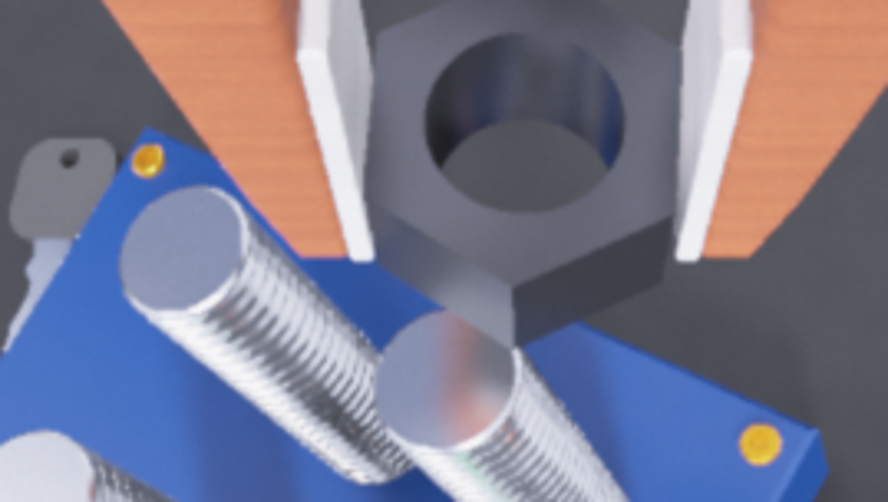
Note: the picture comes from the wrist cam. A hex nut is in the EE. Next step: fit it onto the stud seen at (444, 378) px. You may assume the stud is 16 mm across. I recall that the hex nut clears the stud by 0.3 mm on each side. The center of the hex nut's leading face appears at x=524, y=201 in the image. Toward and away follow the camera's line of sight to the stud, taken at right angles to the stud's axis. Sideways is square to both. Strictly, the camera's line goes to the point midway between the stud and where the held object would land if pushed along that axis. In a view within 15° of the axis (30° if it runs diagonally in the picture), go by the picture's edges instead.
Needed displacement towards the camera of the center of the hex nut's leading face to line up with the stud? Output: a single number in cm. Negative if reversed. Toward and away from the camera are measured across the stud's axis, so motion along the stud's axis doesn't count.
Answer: 0.49
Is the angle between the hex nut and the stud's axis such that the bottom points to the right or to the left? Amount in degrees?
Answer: 12 degrees left
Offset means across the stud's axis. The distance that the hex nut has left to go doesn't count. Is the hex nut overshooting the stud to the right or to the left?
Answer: right
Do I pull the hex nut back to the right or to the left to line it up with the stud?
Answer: left
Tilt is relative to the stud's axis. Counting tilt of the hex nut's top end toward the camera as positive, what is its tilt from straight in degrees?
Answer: 10°
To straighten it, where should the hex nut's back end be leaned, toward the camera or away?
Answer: It should be leaned away from the camera.
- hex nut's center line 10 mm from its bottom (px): x=524, y=144
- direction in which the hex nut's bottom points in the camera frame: [0.00, 0.24, 0.97]
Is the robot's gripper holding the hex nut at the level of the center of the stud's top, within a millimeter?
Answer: no
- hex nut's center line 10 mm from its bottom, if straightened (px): x=492, y=143
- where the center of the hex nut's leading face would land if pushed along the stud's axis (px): x=551, y=249
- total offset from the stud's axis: 1.64 cm
